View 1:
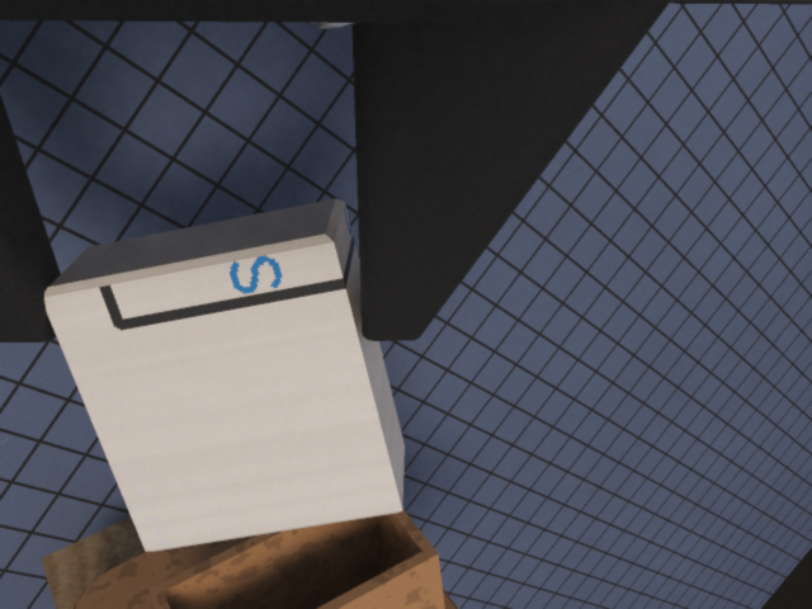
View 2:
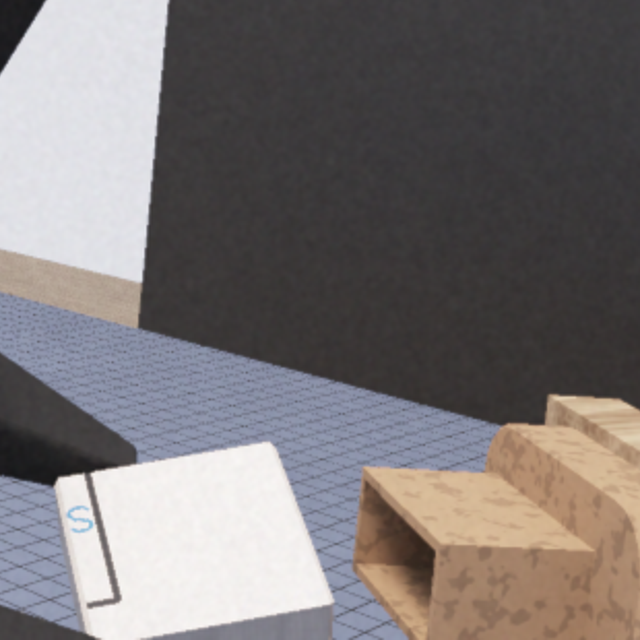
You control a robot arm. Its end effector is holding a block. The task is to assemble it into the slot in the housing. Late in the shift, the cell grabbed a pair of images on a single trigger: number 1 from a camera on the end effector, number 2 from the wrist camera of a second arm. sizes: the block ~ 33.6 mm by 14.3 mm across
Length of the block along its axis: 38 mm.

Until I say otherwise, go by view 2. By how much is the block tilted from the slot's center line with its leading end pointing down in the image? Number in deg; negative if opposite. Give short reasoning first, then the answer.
Leading end at (302, 547)
30 mm back along its center line: (121, 579)
If it were straight, that would be at (120, 538)
The difference has a component of 40.7 px down in the image
At about 6.46 px/mm, that's 40.7 / 6.46 = 6.3 mm
Its rear end leans asin(6.3 / 30) = 12° that way, so its leading end points up in the image
So: -12

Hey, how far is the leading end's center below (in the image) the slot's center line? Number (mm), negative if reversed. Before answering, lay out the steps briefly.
Leading end at (302, 547), slot at (393, 557)
Gap along the axis ≈ 15.1 mm
Pushed straight in, it lands at (391, 551)
Its miss has a component of 6.6 px up in the image
Scale that way ≈ 6.34 px/mm
Offset = 6.6 / 6.34 = 1.0 mm
So: -1.0

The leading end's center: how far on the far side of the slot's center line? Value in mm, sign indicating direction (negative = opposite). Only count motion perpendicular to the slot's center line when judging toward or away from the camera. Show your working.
View 2: leading end at (302, 547), slot at (393, 557)
View 1: leading end at (282, 501), slot at (293, 571)
Let g be the gap along the axis, d the offset away from view 2's camera, and s the offset downward in view 2
s ≈ -1.0 mm
In view 2 it looks 14.4 mm out along the axis: 0.94 g + 0.34 d = 14.4
In view 1 it looks 1.0 mm across the axis (right is positive): 0.85 d - 0.52 s = 1.0
Solving: g = 15.1 mm, d = 0.6 mm
So: +0.6

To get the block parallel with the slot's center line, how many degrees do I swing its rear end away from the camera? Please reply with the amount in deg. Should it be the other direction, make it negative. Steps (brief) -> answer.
If it were straight, the block would be seen about 73° from end-on
It's seen about 78° from end-on
Its rear end leans 78 - 73 = 5° away from the camera, so its leading end points toward the camera
So: -5

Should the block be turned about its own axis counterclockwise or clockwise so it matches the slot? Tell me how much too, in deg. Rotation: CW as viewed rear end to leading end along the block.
29 degrees counterclockwise
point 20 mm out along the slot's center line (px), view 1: (266, 475)
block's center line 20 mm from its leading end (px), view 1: (240, 372)
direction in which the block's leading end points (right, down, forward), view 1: [0.20, 0.89, 0.40]
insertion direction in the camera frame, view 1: [0.10, 0.81, 0.58]
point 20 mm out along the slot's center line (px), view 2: (273, 552)
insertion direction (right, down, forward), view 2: [0.99, 0.08, 0.12]
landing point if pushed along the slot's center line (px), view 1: (301, 572)

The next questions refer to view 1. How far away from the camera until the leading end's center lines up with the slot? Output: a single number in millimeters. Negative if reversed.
+0.6

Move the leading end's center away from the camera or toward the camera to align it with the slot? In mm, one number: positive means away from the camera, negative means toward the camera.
+0.6
